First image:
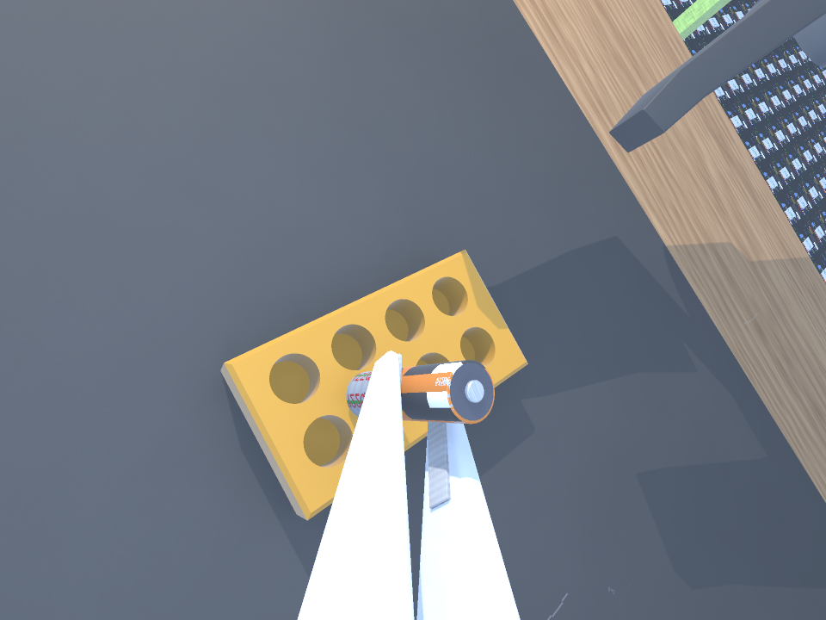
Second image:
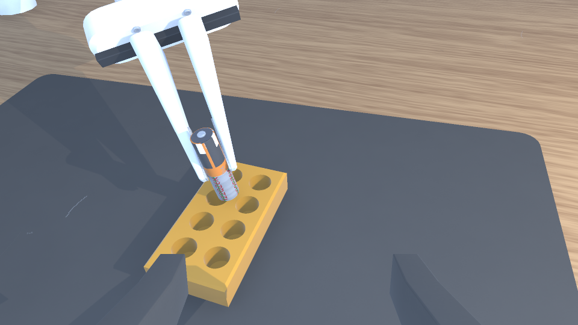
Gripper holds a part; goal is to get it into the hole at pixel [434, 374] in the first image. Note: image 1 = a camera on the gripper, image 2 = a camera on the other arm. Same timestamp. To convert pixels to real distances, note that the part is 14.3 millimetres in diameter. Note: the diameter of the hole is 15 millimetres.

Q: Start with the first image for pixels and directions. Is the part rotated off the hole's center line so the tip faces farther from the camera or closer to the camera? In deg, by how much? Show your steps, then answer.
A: If it were straight, the part would be seen about 20° from end-on
It's seen about 28° from end-on
Its tail end leans 28 - 20 = 8° farther from the camera, so its tip points closer to the camera
So: 8° closer

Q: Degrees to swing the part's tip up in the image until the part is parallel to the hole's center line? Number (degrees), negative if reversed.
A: -7

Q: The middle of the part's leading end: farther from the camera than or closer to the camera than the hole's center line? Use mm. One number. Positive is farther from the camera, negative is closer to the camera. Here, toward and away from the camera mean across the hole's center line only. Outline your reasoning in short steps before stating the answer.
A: The first image: tip at (366, 395), hole at (434, 374)
The second image: tip at (228, 193), hole at (201, 221)
Let g be the gap along the axis, d the offset away from the first image's camera, and s the offset downward in the first image
s ≈ -0.1 mm
In the first image it looks -22.4 mm out along the axis: 0.49 g + 0.87 d = -22.4
In the second image it looks 12.7 mm out along the axis: 0.67 g - 0.45 d + 0.58 s = 12.7
Solving: g = 1.3 mm, d = -26.5 mm
So: -26.5

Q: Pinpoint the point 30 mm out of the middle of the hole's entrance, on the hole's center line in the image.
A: (483, 359)

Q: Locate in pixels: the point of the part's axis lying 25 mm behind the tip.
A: (410, 393)

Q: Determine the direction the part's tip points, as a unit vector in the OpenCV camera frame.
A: [-0.57, 0.16, 0.81]

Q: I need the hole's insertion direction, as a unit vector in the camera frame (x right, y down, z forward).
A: [-0.43, 0.26, 0.87]

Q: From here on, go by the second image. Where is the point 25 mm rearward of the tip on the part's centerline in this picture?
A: (216, 166)

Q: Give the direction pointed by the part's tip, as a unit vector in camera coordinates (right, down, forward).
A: [0.21, 0.71, 0.68]

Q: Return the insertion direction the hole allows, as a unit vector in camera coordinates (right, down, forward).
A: [0.03, 0.75, 0.66]

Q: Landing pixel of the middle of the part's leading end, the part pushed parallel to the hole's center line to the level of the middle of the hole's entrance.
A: (228, 194)

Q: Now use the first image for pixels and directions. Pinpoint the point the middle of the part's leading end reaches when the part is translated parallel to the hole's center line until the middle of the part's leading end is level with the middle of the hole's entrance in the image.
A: (364, 395)
